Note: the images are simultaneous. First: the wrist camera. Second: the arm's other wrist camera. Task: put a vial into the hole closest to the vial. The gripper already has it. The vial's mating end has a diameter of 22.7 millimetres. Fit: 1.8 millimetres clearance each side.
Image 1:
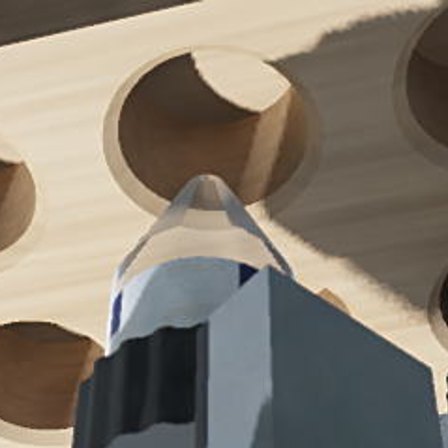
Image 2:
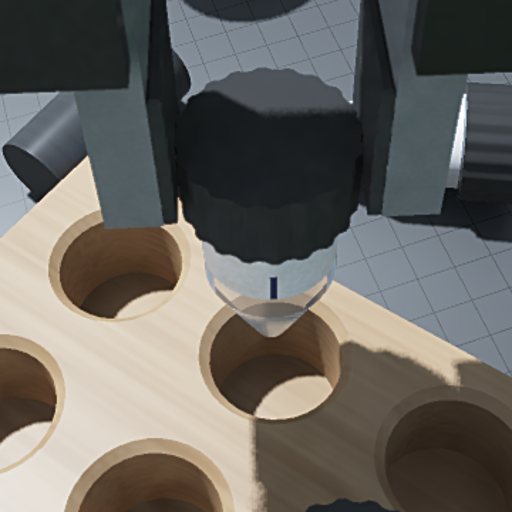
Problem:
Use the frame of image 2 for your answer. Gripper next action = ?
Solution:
It's lined up and straight, so guide it straight in.
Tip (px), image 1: (206, 191)
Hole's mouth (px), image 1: (212, 143)
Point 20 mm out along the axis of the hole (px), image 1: (211, 239)
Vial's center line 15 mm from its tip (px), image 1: (205, 268)
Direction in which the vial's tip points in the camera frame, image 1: [0.01, -0.76, 0.65]
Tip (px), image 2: (271, 324)
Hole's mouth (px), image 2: (275, 352)
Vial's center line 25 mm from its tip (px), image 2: (269, 245)
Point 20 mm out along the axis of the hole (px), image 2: (274, 296)
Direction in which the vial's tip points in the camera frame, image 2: [0.02, 0.65, 0.76]
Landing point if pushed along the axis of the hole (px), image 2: (271, 351)
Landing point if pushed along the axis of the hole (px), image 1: (207, 145)
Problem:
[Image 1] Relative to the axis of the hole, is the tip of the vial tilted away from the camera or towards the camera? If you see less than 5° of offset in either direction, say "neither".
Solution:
neither
